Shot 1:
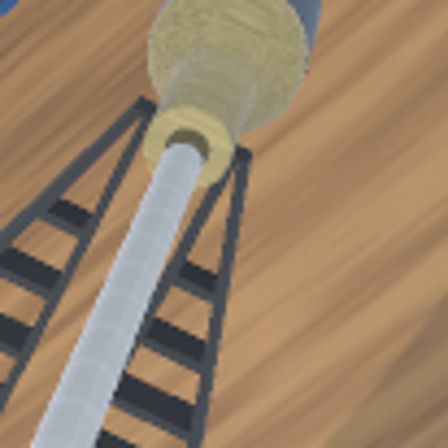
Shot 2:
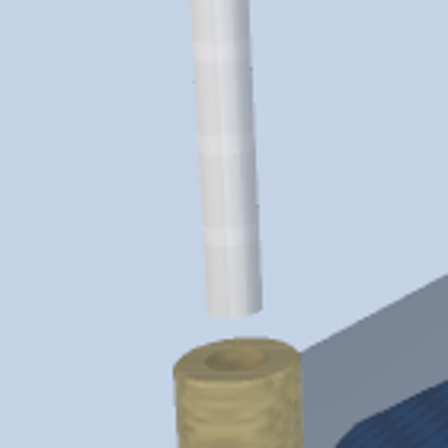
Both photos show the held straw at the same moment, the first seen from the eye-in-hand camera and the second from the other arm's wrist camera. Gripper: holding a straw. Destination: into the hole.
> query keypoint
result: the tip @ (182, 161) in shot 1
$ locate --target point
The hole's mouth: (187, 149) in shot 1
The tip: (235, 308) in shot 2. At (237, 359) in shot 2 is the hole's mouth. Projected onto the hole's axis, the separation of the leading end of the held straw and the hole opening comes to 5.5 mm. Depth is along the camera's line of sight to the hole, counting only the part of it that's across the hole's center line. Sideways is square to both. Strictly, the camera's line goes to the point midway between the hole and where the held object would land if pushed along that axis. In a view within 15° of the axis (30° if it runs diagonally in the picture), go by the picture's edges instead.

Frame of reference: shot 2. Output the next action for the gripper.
It's lined up and straight, so slide it straight in.
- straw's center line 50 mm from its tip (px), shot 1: (124, 298)
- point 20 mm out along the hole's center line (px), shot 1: (167, 196)
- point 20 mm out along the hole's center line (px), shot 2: (228, 170)
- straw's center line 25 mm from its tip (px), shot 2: (222, 67)
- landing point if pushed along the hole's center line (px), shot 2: (237, 359)
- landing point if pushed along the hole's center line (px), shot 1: (187, 149)
